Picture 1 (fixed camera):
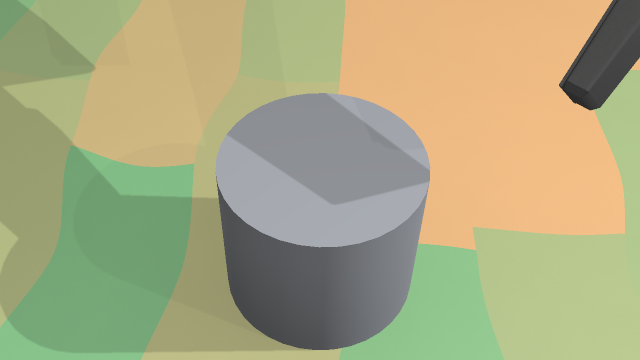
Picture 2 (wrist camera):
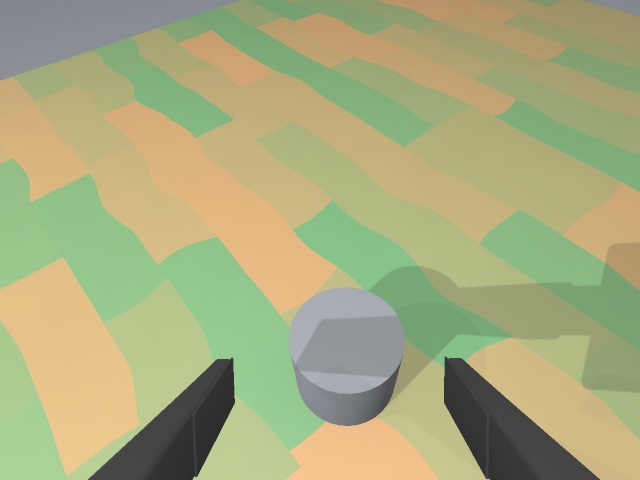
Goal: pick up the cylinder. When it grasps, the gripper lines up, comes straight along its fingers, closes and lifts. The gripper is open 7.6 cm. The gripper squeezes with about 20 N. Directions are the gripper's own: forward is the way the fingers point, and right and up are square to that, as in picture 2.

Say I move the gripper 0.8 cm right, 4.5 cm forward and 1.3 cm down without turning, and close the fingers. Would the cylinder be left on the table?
No.

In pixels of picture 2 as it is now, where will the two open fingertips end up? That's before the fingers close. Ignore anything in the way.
[274, 367] and [436, 366]

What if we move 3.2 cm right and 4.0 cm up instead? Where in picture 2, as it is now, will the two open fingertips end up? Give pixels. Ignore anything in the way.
[319, 270] and [538, 267]

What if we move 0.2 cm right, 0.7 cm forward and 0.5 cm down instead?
[244, 384] and [444, 383]

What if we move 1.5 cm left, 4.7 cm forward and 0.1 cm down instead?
[227, 341] and [385, 340]

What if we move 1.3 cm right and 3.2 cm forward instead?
[280, 349] and [453, 348]
